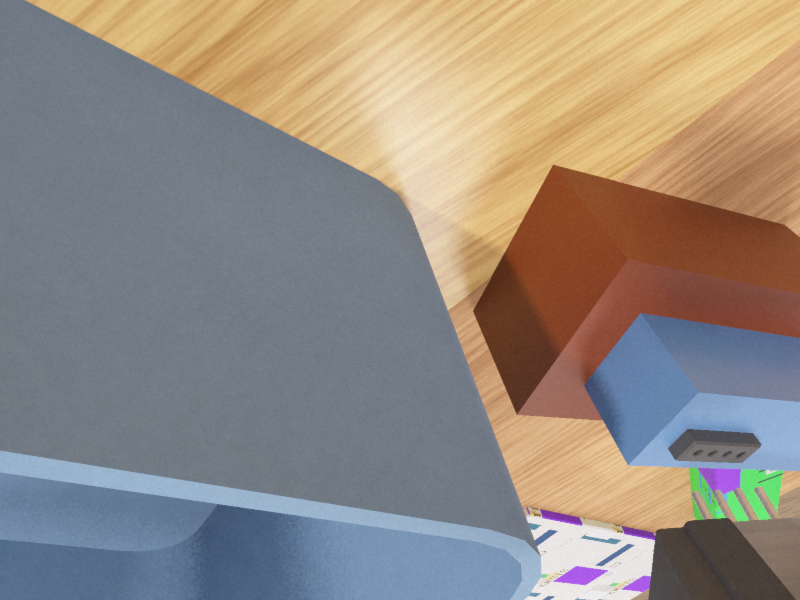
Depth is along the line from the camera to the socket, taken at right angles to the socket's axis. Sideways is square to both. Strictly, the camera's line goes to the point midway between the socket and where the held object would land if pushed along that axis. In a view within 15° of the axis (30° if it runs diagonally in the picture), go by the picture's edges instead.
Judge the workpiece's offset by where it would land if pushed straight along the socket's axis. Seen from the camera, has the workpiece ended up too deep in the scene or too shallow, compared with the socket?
Too shallow
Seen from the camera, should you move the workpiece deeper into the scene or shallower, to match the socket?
Deeper
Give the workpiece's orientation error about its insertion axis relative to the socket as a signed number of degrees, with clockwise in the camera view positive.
-22°
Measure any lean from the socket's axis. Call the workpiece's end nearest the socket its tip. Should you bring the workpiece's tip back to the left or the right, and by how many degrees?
The left, 5°
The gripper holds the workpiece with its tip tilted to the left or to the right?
The tip is tilted to the right.
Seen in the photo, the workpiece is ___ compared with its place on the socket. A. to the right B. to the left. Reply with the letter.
B
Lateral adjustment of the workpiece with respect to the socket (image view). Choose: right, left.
Right
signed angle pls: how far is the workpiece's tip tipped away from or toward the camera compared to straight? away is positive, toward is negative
+7°
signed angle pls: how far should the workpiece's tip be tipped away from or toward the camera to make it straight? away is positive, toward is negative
-7°
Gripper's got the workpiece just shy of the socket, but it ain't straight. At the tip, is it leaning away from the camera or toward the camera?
Away
